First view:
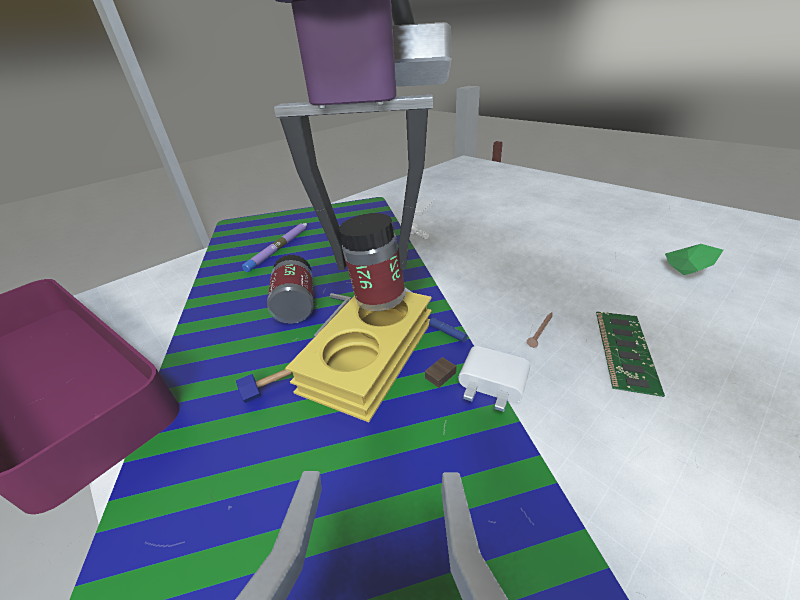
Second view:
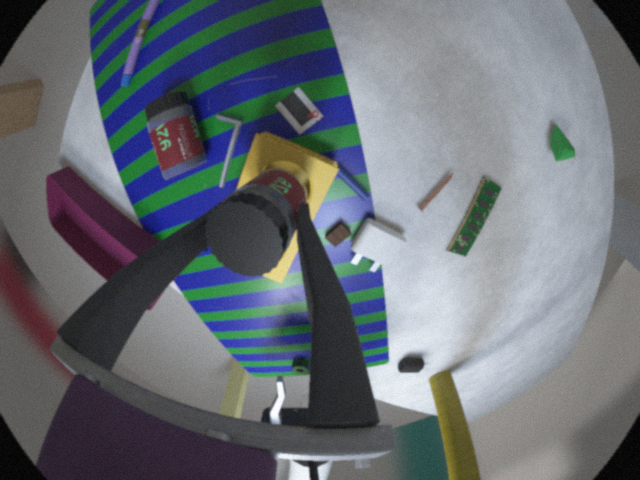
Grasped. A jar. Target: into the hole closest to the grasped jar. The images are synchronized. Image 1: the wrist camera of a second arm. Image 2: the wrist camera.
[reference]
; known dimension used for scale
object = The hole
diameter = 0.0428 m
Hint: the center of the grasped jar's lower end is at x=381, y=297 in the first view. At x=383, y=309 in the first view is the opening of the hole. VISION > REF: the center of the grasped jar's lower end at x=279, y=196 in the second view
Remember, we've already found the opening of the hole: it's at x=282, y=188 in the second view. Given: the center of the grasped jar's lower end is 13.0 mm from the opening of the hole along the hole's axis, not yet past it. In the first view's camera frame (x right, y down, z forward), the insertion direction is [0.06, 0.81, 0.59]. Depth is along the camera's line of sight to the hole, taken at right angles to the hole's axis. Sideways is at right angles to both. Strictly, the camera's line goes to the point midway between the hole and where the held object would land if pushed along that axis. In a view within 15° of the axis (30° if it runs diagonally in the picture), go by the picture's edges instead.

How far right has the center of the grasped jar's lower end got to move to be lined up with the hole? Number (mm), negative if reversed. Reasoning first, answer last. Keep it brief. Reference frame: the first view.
Leading end at x=381, y=297, hole at x=383, y=309
Gap along the axis ≈ 13.0 mm
Pushed straight in, it lands at x=382, y=310
Its miss has a component of 0.4 px left
Scale that way ≈ 1.18 px/mm
Offset = 0.4 / 1.18 = 0.3 mm
Final answer: 0.3
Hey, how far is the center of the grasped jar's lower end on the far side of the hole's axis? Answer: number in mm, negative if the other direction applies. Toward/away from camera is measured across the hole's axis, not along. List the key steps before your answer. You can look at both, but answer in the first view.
The first view: leading end at x=381, y=297, hole at x=383, y=309
The second view: leading end at x=279, y=196, hole at x=282, y=188
Let g be the gap along the axis, d the offset away from the first view's camera, and s the offset to the right in the first view
s ≈ -0.3 mm
In the first view it looks 9.5 mm out along the axis: 0.8 g + 0.6 d = 9.5
In the second view it looks 5.6 mm out along the axis: 0.33 g - 0.74 d - 0.59 s = 5.6
Solving: g = 13.0 mm, d = -1.5 mm
Final answer: -1.5
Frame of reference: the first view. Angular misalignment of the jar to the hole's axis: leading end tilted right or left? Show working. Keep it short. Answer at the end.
Leading end at x=381, y=297
50 mm back along its center line: x=369, y=243
If it were straight, that would be at x=375, y=243
The difference has a component of 5.8 px left
At about 1.33 px/mm, that's 5.8 / 1.33 = 4.4 mm
Its rear end leans asin(4.4 / 50) = 5° that way, so its leading end points right
Final answer: Right
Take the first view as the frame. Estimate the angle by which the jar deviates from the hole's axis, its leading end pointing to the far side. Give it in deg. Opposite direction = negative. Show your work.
If it were straight, the jar would be seen about 55° from end-on
It's seen about 56° from end-on
Its rear end leans 56 - 55 = 1° to the far side, so its leading end points to the near side
Final answer: -1
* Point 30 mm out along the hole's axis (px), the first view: x=379, y=279
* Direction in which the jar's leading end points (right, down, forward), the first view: [0.15, 0.81, 0.57]
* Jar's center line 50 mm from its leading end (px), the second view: x=253, y=226
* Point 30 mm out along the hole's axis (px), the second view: x=274, y=202
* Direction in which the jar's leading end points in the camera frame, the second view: [0.10, -0.48, 0.87]
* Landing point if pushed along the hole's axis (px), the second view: x=282, y=190
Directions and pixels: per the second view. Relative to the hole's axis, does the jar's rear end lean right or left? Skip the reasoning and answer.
Left
